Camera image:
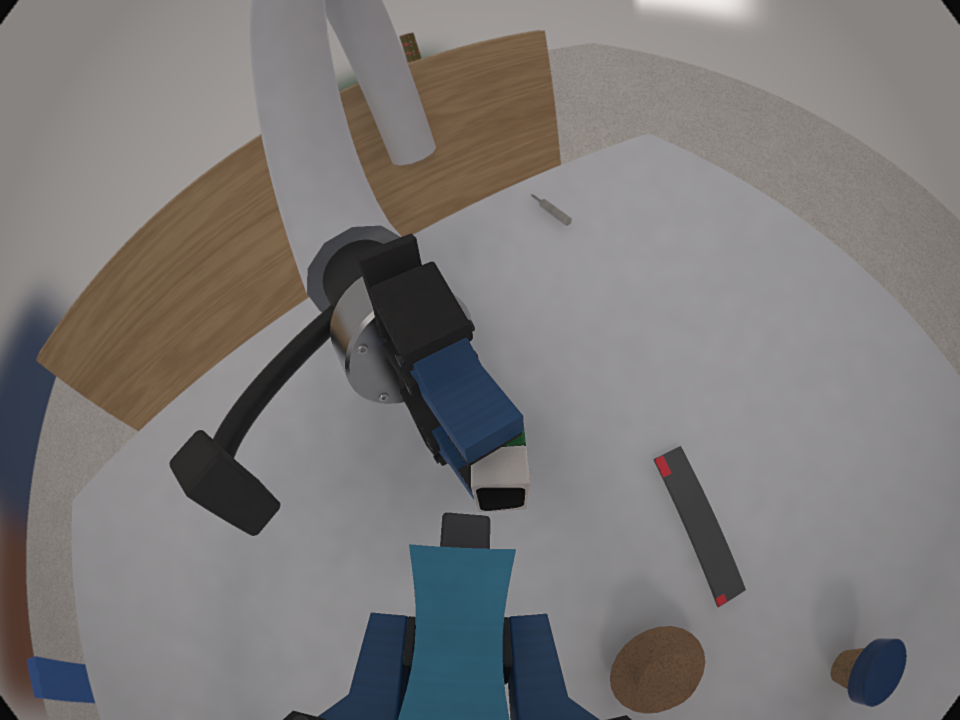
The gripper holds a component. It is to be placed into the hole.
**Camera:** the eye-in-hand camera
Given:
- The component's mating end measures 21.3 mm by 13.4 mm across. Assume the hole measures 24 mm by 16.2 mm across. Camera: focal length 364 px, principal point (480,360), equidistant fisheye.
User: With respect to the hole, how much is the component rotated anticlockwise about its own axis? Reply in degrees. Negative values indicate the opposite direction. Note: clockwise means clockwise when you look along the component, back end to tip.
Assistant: -5
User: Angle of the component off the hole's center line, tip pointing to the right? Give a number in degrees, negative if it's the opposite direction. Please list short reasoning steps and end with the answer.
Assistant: Tip at (467,522)
50 mm back along its center line: (459,686)
If it were straight, that would be at (469,688)
The difference has a component of 10.4 px to the left
At about 3.8 px/mm, that's 10.4 / 3.8 = 2.7 mm
Its back end leans asin(2.7 / 50) = 3° that way, so its tip points to the right
Answer: +3
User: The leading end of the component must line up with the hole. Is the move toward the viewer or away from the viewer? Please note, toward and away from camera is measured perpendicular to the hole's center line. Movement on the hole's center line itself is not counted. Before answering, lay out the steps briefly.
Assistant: Tip at (467,522), hole at (501,499)
Gap along the axis ≈ 12.0 mm
Pushed straight in, it lands at (467,486)
Its miss has a component of 14.2 px toward the viewer
Scale that way ≈ 1.09 px/mm
Offset = 14.2 / 1.09 = 13.0 mm
Answer: Away
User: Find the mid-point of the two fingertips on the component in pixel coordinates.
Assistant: (459,631)
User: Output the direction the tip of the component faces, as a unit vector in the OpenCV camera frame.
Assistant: [0.03, -0.77, 0.64]
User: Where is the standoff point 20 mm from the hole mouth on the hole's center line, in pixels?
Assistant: (504,555)
